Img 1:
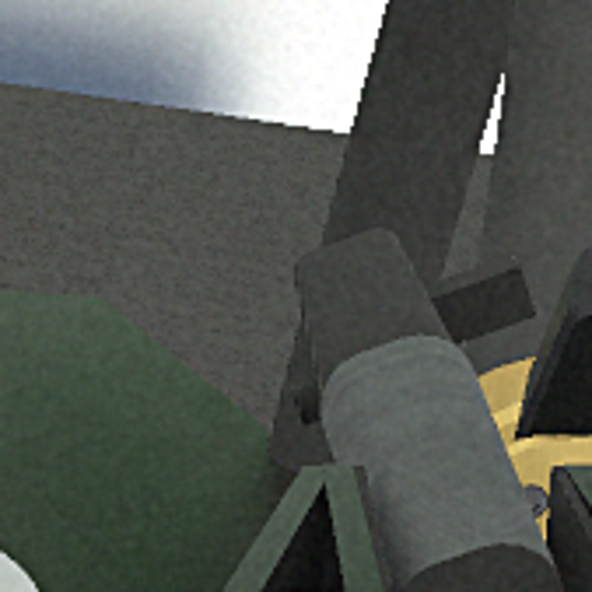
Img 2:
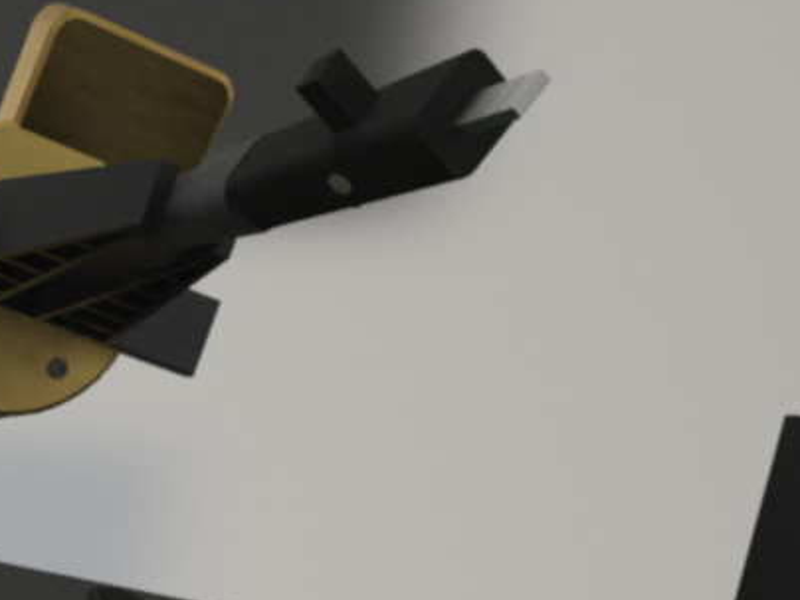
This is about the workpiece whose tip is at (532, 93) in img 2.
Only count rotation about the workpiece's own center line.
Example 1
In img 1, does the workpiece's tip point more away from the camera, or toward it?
Away

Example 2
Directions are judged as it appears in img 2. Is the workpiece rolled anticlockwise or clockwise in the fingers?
Clockwise
